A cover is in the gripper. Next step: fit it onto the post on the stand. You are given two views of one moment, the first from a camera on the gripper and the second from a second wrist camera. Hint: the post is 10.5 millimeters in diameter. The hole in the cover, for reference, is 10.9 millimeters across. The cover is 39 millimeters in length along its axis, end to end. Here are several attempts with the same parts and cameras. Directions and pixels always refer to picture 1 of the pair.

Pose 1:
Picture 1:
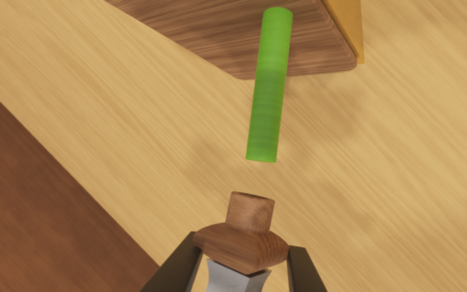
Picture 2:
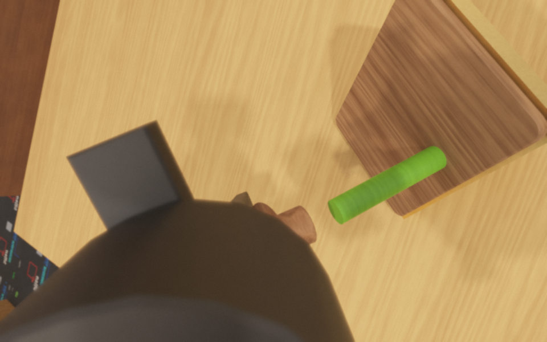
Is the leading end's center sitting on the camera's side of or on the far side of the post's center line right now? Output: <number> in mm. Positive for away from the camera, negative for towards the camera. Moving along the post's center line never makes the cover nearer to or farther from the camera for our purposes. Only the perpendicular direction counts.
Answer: 1
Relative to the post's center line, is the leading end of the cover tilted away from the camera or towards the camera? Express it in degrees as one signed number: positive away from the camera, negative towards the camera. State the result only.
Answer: -1
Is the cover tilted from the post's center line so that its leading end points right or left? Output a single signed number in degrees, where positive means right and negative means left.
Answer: 4
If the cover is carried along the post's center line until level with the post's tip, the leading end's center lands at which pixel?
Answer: (257, 160)
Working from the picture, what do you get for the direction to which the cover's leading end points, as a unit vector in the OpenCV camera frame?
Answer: [0.20, -0.98, 0.07]

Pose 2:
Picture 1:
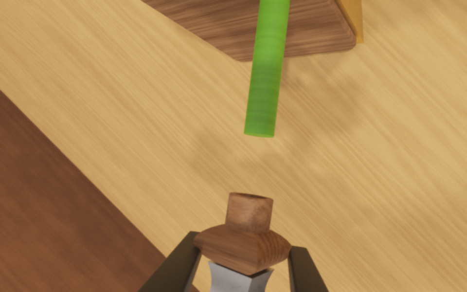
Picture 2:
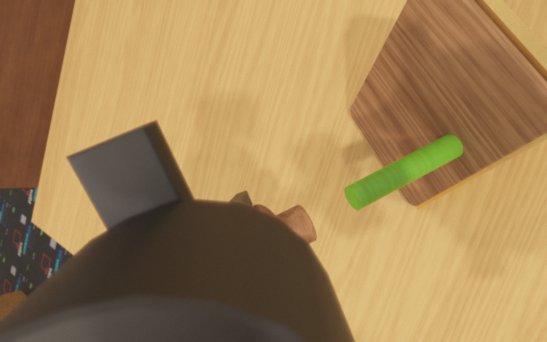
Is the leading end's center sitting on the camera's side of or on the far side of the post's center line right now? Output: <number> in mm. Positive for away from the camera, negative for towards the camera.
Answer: 0
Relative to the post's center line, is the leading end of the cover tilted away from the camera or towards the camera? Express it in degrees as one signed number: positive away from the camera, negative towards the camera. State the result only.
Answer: 0
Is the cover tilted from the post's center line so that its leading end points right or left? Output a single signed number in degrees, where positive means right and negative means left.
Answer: 1
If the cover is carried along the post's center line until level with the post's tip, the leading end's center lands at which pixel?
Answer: (258, 135)
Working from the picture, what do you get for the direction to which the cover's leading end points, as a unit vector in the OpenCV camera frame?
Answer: [0.15, -0.99, 0.06]

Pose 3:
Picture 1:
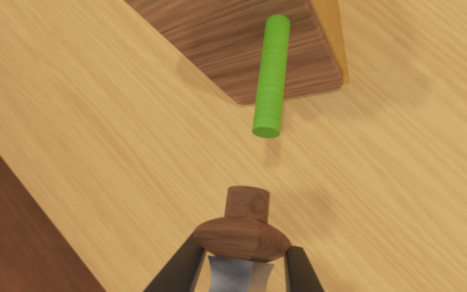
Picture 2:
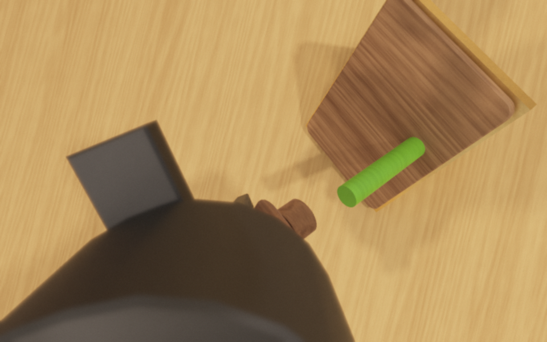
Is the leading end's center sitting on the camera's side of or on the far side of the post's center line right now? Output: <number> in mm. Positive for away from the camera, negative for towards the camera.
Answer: 2
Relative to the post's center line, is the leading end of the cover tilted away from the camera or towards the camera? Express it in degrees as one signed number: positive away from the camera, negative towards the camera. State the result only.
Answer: -1
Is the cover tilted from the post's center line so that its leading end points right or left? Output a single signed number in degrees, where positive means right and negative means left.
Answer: -1
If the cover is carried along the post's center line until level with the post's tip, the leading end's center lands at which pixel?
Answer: (255, 133)
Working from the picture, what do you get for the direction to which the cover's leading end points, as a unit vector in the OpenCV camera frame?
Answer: [0.12, -0.93, 0.34]
